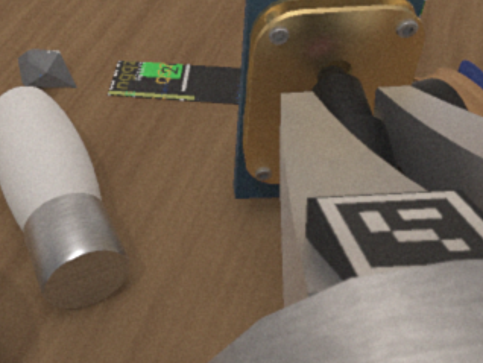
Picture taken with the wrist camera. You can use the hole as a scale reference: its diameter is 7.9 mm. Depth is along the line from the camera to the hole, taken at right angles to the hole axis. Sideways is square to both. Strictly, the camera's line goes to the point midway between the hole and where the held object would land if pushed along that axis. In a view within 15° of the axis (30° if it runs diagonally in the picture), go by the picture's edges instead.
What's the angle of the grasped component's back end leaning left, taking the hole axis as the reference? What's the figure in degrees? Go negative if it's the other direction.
1
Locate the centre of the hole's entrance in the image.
(336, 72)
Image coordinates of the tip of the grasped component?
(330, 75)
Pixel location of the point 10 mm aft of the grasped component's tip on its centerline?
(339, 102)
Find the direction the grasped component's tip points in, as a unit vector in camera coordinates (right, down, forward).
[0.02, -0.72, 0.70]
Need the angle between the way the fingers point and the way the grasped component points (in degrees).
23°
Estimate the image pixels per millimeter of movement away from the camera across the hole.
2.9
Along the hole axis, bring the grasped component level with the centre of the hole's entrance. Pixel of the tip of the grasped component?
(328, 70)
